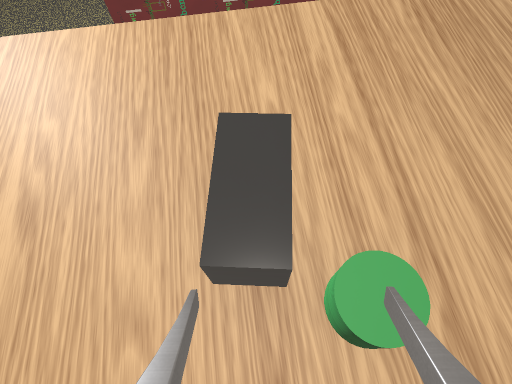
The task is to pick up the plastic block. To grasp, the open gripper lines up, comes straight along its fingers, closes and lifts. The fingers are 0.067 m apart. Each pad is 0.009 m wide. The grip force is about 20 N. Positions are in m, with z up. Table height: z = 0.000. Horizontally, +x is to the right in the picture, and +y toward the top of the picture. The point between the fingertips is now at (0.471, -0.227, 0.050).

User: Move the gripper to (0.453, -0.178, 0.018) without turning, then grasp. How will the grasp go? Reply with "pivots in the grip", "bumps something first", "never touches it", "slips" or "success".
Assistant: success
